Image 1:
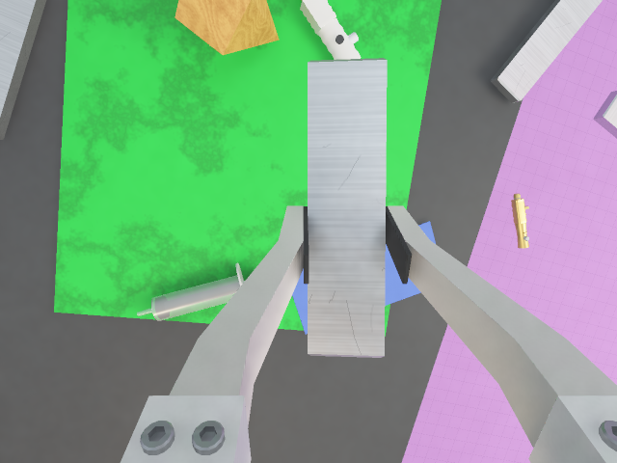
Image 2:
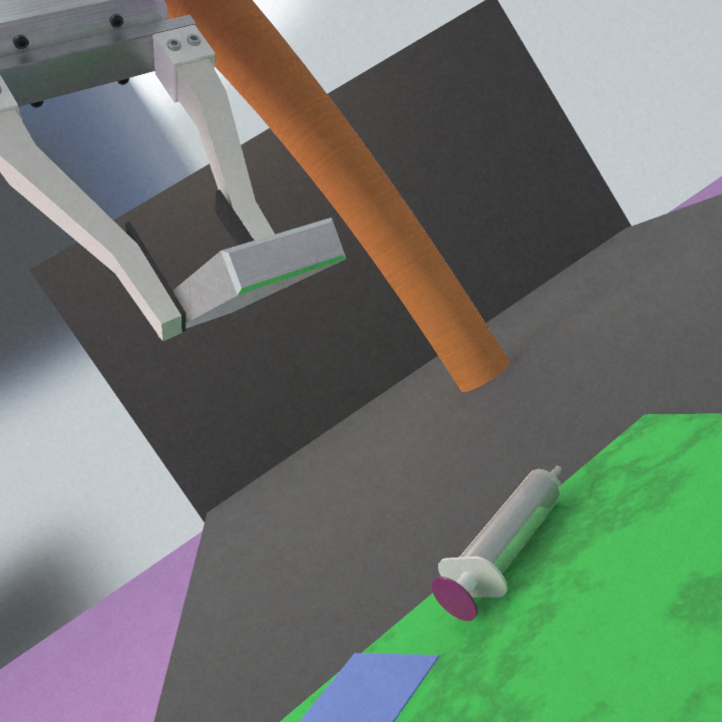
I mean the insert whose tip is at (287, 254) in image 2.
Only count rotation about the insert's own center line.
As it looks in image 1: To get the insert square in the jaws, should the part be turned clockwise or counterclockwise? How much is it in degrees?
5 degrees clockwise
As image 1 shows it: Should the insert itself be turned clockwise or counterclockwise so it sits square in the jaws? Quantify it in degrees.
5 degrees clockwise
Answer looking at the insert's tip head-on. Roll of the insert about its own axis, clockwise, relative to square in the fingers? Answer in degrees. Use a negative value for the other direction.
+5
